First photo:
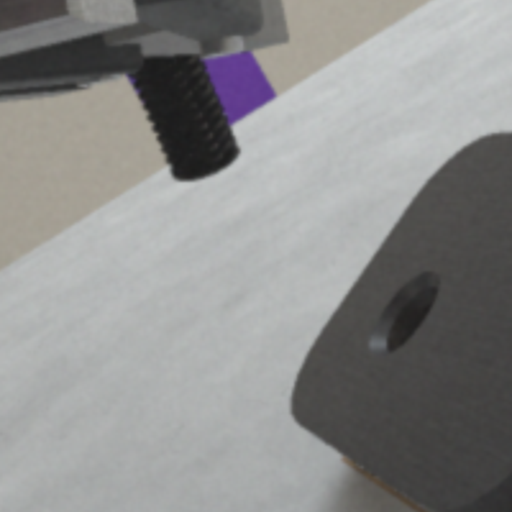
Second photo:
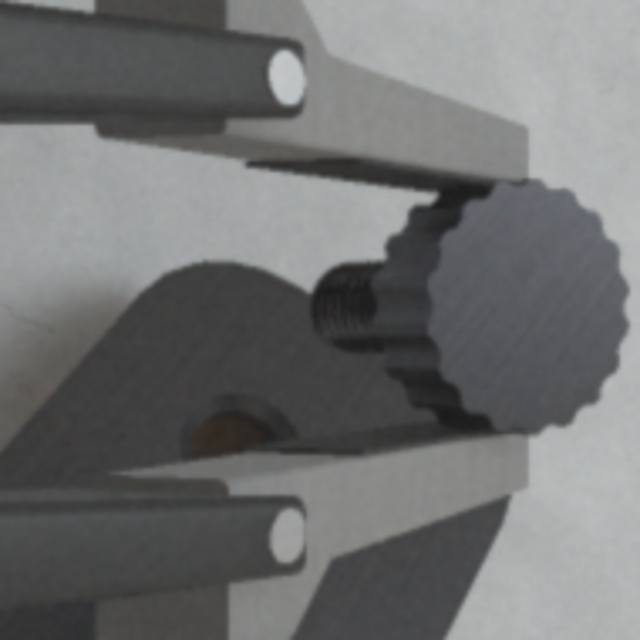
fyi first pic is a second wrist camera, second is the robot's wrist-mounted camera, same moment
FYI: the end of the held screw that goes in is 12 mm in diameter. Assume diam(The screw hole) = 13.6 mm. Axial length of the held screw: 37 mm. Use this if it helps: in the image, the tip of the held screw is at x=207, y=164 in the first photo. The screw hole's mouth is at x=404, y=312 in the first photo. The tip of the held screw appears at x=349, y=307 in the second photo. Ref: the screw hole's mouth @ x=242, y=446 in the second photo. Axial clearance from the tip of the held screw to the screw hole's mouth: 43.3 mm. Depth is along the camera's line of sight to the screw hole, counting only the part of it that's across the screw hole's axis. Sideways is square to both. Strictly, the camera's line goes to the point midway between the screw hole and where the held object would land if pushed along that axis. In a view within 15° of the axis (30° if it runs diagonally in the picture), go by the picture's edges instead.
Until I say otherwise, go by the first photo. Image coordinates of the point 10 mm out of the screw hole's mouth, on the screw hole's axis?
x=362, y=278
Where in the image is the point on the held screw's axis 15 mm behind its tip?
x=172, y=82
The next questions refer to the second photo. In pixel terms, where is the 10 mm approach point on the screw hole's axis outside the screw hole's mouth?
x=266, y=418
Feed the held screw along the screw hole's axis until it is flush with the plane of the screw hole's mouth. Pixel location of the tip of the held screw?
x=230, y=446
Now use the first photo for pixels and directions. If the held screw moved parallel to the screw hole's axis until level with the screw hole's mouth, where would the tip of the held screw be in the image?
x=402, y=320
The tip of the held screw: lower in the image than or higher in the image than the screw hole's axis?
Lower
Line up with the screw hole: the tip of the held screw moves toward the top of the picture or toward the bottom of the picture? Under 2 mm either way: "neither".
neither
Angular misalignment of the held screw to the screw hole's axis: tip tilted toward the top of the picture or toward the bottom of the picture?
Down
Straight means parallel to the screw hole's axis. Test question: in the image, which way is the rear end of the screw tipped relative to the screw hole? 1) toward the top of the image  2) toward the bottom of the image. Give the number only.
1
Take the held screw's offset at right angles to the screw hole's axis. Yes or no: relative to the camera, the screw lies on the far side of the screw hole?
No
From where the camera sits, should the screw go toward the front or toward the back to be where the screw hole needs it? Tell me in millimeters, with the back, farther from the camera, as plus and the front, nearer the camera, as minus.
+1.1 mm
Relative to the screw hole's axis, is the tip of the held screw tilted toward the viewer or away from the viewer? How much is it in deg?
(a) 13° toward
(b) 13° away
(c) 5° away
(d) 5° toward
b
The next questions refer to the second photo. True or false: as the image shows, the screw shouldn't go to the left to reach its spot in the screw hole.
True
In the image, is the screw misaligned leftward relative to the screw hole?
Yes
